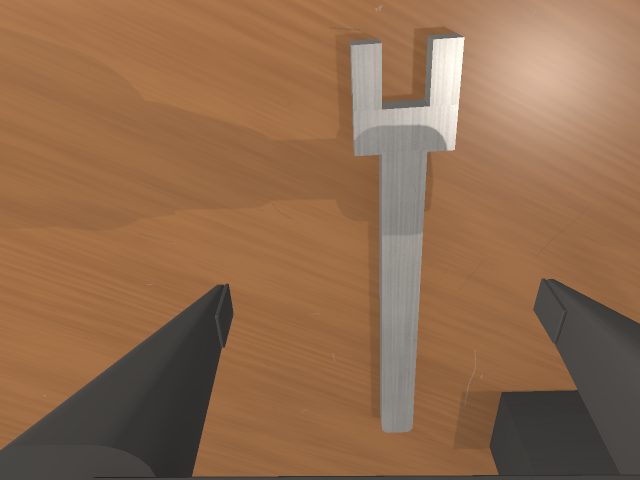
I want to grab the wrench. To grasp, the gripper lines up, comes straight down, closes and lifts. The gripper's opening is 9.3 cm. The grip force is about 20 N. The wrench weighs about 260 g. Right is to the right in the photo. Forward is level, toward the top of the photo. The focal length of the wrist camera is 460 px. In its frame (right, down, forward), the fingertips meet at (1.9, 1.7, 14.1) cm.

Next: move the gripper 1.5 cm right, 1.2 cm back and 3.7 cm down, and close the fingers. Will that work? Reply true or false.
false
